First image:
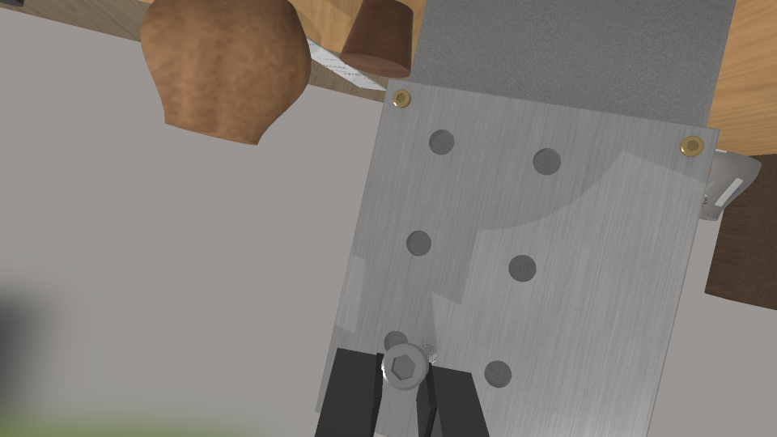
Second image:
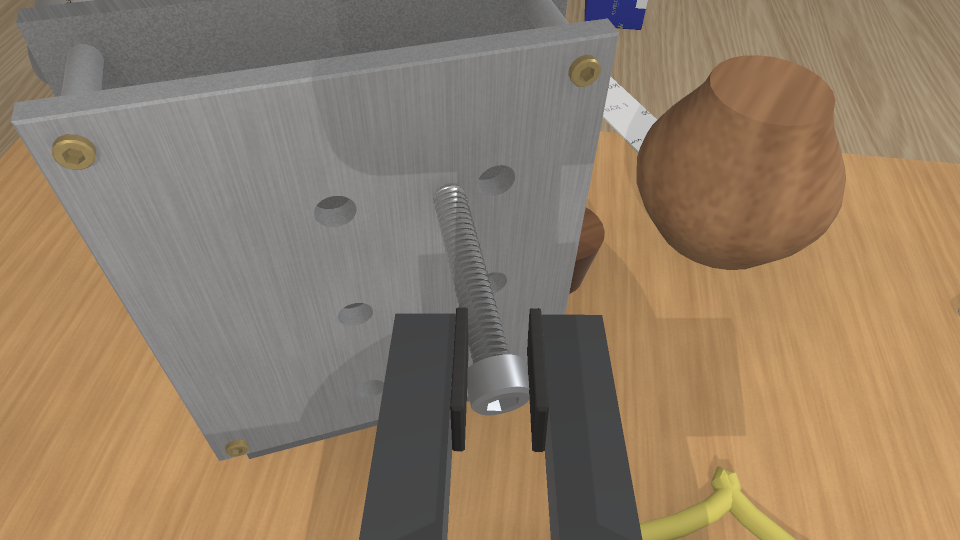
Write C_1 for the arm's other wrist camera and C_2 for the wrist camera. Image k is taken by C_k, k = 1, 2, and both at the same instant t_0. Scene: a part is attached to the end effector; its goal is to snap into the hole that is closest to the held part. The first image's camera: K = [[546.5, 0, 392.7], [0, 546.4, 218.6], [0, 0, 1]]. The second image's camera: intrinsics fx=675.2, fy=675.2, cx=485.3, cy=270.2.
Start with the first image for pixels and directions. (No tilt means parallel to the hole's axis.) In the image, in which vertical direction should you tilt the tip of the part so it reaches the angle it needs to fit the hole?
Up
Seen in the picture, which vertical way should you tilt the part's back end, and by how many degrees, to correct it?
Down, 8°
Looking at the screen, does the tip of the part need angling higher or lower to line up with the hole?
Higher
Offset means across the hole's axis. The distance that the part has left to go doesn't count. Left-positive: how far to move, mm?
9.0 mm
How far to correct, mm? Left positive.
9.0 mm
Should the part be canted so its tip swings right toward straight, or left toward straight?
Right
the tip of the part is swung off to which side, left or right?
left
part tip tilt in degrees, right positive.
-6
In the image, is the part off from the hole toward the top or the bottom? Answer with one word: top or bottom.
bottom
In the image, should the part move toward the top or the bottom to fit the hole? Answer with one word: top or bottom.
top
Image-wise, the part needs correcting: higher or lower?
Higher
